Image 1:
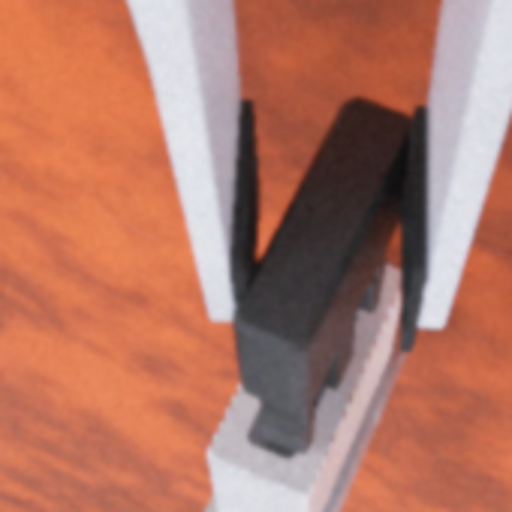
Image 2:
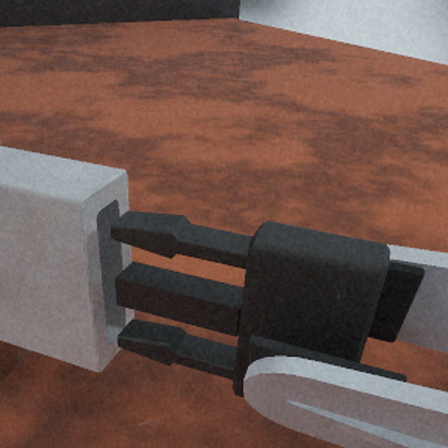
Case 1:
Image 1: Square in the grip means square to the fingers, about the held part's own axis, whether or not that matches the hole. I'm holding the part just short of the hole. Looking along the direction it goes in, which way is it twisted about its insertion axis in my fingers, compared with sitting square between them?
Clockwise

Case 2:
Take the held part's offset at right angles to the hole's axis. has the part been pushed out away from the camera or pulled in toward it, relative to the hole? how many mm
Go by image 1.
pulled in toward the camera, 2.5 mm

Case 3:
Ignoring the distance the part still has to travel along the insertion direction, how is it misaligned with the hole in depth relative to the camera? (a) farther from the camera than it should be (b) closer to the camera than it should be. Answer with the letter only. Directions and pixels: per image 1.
b

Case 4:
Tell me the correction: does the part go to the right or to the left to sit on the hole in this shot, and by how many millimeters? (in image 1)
To the left, 2.2 millimeters

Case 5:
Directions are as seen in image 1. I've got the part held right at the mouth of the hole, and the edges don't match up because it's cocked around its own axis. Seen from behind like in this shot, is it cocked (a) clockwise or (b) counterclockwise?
a

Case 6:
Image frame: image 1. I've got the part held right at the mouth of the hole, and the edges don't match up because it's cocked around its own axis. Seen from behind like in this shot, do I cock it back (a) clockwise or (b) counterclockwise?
b
